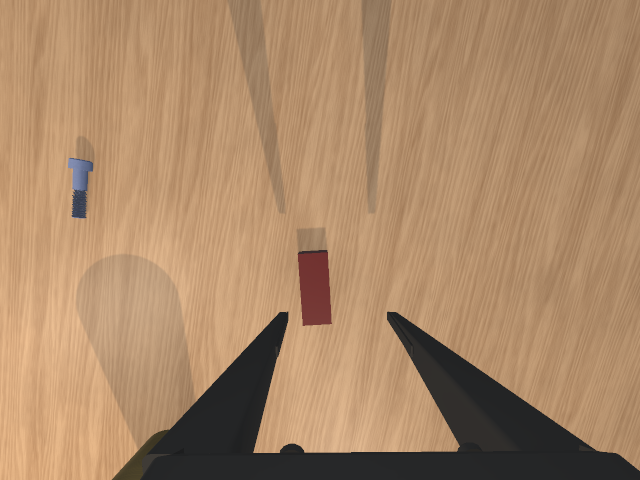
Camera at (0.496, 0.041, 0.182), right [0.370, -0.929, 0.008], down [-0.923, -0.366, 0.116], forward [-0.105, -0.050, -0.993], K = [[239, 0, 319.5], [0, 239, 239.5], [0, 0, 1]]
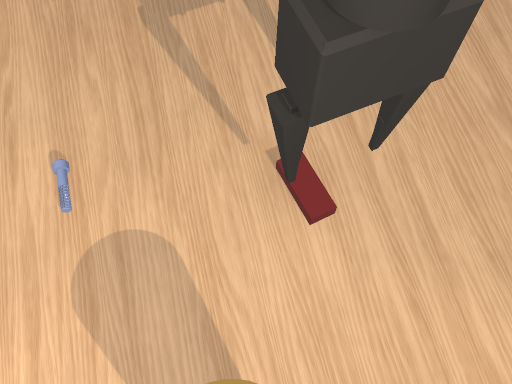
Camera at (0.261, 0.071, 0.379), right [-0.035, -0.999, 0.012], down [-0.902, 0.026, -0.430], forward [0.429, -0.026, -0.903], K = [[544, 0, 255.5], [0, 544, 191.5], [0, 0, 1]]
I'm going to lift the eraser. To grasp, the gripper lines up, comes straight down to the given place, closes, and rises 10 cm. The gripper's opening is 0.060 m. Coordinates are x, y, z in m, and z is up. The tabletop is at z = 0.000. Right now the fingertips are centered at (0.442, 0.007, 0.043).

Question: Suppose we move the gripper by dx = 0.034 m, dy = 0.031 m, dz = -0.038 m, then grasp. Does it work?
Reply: No

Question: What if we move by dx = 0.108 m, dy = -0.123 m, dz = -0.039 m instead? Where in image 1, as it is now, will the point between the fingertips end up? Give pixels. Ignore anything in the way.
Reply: (539, 222)

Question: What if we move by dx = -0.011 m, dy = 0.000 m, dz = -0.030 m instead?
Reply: (329, 310)

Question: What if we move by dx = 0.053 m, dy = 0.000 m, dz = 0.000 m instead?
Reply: (372, 234)

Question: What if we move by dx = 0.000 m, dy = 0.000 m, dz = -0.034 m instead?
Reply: (334, 296)
